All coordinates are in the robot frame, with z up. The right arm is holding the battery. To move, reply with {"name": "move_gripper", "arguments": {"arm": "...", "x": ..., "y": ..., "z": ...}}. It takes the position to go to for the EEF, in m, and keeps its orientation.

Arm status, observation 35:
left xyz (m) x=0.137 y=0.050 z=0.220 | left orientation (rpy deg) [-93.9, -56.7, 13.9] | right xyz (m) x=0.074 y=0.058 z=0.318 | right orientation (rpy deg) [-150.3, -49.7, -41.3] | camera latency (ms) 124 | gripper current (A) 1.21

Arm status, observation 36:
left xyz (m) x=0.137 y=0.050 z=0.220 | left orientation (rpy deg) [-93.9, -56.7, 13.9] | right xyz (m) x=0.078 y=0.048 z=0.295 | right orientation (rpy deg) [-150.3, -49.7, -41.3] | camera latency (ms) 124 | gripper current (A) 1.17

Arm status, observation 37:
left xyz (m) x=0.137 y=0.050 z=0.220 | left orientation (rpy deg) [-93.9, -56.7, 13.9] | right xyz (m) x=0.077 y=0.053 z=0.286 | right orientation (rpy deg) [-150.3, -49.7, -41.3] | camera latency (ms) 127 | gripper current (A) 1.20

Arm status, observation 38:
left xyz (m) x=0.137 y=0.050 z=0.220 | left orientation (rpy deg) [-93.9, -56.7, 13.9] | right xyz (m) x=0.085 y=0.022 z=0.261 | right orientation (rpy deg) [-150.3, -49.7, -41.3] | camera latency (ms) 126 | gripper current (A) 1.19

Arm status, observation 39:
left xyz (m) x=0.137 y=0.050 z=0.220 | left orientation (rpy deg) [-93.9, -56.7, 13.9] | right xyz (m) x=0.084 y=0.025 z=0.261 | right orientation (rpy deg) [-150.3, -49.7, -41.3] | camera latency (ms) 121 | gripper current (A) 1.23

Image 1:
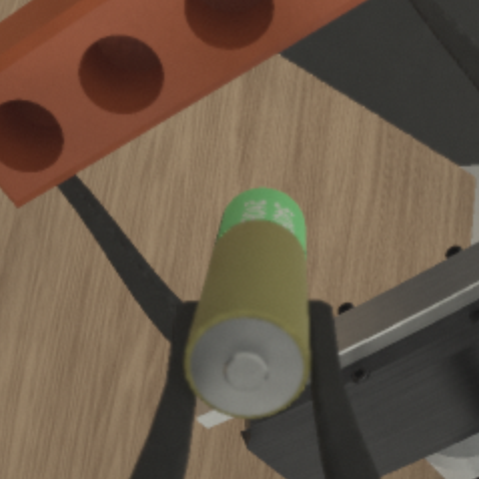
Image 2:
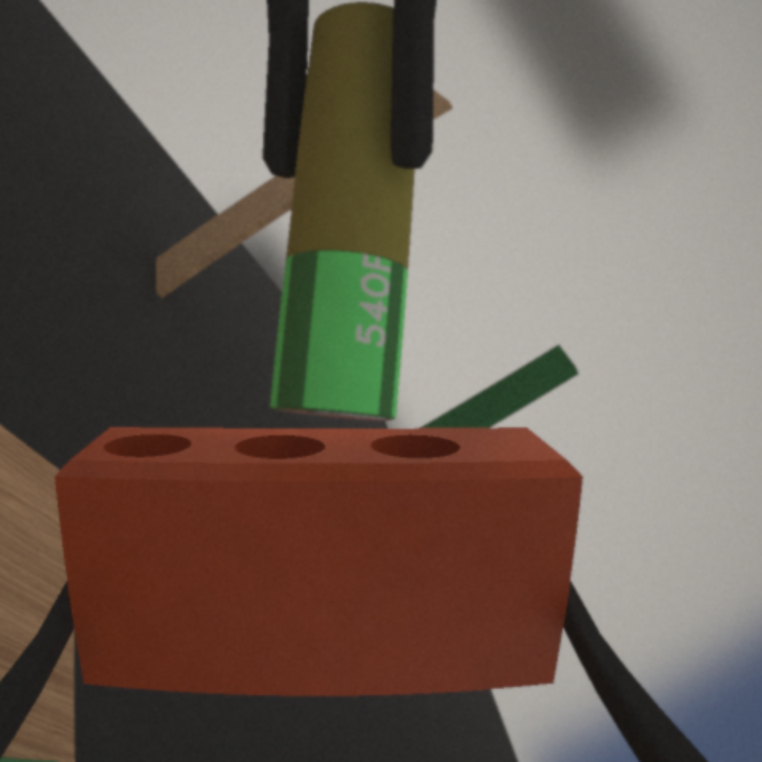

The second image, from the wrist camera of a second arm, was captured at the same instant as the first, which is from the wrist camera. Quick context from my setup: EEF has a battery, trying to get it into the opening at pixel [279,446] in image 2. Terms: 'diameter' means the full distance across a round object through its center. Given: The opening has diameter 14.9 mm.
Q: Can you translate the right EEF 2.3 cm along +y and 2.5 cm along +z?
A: {"name": "move_gripper", "arguments": {"arm": "right", "x": 0.084, "y": 0.048, "z": 0.286}}
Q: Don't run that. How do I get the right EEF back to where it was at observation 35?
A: {"name": "move_gripper", "arguments": {"arm": "right", "x": 0.074, "y": 0.058, "z": 0.318}}
